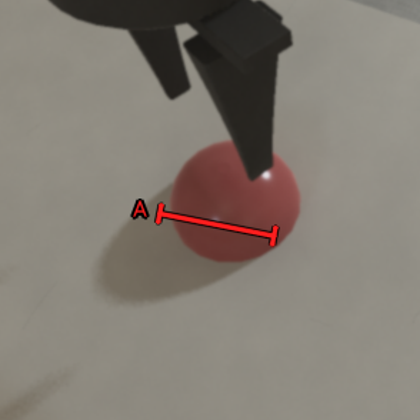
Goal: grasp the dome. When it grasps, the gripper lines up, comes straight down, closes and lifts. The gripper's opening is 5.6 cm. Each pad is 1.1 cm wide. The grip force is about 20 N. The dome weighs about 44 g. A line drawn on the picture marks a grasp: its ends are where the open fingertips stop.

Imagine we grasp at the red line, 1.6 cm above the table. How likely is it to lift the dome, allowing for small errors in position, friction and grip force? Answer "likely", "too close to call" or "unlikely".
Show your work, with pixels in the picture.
Open fingertips: (159, 213) and (273, 235)
Way in: clear.
The fingers overlap it by 1.3 cm from their tips.
They meet a corner or a slope.
That's too steep for friction to hold.
Answer: unlikely
